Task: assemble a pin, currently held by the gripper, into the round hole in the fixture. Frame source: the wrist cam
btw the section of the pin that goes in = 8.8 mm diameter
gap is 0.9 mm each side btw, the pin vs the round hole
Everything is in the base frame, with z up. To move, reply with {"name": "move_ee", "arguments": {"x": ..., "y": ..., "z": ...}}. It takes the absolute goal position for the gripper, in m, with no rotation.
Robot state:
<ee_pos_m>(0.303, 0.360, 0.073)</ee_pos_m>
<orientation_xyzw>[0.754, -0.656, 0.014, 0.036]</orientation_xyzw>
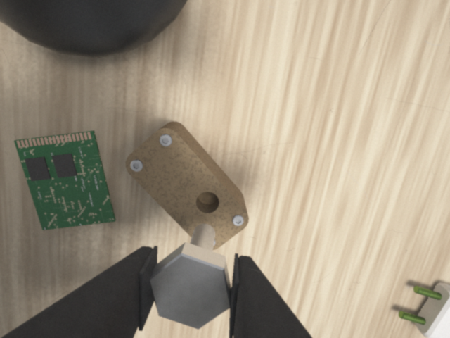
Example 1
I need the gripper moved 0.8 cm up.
{"name": "move_ee", "arguments": {"x": 0.303, "y": 0.360, "z": 0.081}}
